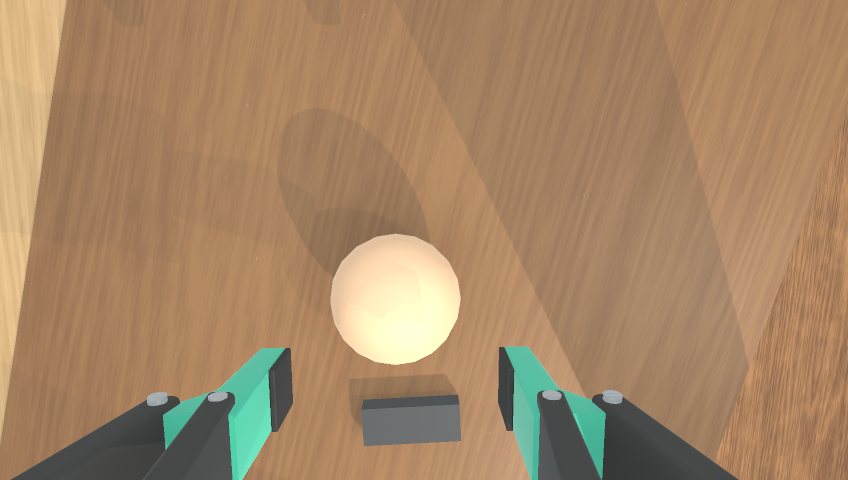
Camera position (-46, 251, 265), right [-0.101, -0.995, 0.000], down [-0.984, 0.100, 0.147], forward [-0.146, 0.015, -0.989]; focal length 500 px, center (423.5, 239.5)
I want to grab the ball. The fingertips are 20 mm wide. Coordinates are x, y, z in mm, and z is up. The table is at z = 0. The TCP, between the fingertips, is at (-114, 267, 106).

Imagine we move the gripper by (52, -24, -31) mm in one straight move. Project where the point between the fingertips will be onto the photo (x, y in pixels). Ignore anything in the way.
(446, 206)

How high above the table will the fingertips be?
75 mm

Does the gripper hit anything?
No.

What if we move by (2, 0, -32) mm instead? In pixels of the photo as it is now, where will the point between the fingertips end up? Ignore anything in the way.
(399, 338)

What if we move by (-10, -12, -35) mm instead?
(433, 360)

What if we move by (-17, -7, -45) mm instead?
(421, 367)

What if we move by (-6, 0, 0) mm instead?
(397, 393)
